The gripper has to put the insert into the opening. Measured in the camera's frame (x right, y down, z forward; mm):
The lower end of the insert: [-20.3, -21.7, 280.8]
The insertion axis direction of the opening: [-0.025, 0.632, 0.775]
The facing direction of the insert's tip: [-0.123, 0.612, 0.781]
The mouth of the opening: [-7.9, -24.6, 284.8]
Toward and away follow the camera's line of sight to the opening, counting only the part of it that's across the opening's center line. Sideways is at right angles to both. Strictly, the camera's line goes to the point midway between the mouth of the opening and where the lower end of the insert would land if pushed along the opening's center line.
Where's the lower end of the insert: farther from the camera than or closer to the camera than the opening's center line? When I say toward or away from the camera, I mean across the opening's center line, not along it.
Closer
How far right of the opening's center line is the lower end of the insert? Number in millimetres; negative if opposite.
-12.7
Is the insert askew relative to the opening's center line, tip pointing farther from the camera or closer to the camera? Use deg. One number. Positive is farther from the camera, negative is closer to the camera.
1.3
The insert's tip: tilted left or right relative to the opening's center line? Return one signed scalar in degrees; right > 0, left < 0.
-5.5
